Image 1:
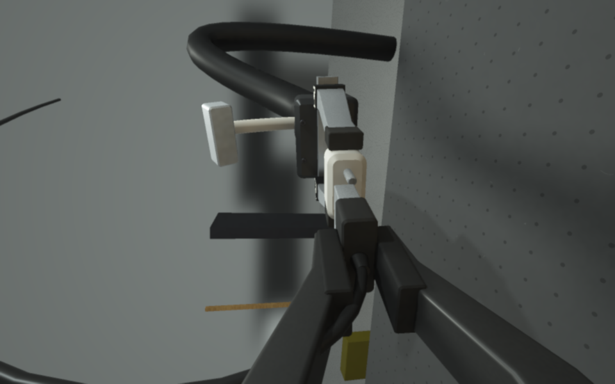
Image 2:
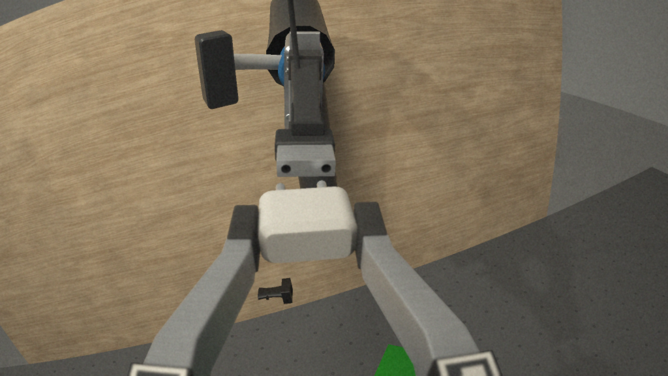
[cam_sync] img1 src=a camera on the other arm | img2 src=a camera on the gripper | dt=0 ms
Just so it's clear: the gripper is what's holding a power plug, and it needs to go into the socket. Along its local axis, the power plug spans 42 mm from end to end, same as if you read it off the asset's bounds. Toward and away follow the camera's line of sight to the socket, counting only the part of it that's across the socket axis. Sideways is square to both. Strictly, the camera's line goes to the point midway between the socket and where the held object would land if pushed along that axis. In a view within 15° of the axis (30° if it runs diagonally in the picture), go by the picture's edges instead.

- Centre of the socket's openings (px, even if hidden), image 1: [343, 213]
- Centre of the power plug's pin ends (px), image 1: [351, 200]
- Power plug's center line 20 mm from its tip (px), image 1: [345, 186]
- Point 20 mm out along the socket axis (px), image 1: [338, 195]
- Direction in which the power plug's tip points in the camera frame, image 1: [0.01, 0.35, -0.94]
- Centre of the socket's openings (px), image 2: [306, 168]
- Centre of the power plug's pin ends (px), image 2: [300, 185]
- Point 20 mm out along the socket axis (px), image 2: [307, 192]
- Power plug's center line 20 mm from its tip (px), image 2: [304, 211]
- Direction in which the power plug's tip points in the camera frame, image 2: [-0.14, -0.56, 0.82]
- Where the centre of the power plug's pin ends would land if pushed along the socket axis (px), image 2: [300, 177]
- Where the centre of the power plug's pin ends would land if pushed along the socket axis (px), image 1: [354, 207]
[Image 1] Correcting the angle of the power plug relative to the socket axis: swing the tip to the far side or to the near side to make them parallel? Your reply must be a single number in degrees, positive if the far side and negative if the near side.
3
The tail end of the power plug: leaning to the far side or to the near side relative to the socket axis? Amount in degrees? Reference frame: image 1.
3 deg to the far side
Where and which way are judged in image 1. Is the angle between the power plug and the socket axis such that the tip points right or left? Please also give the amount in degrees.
0 deg
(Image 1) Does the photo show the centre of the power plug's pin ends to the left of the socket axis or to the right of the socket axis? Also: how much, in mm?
5.3 mm right
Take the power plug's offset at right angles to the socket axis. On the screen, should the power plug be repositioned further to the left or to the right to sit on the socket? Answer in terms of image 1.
It should be repositioned further to the left.
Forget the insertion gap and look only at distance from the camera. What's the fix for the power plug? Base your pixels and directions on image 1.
Move it away from the camera.
